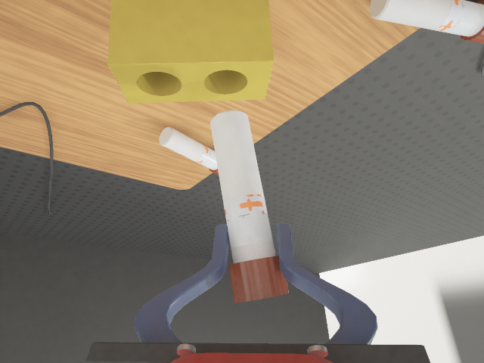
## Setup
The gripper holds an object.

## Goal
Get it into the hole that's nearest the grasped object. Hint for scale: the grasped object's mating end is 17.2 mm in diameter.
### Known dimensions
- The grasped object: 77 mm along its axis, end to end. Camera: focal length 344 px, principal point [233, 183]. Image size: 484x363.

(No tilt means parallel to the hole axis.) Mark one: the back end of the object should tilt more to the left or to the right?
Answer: left

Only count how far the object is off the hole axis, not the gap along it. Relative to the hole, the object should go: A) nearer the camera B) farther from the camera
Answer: A

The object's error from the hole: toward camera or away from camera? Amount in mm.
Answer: Away from camera, 1.8 mm.

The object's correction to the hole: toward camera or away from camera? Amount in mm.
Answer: Toward camera, 1.8 mm.
